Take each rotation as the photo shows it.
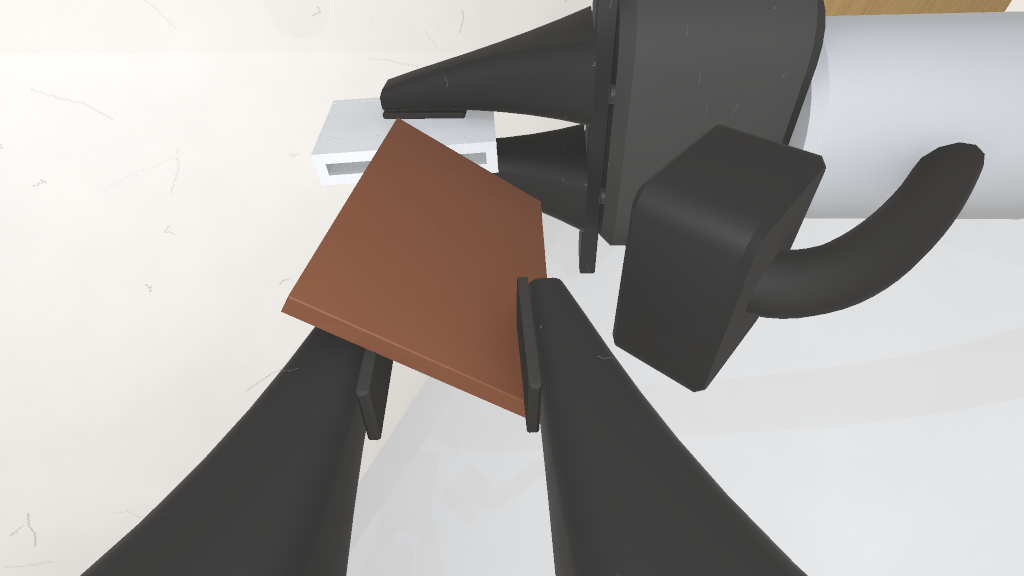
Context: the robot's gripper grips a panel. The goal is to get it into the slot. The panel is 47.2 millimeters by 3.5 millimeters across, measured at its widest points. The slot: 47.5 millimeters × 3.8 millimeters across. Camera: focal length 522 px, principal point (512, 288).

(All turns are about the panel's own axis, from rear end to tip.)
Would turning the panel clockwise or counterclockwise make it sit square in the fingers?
counterclockwise

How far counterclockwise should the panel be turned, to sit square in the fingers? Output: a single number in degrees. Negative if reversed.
32.0
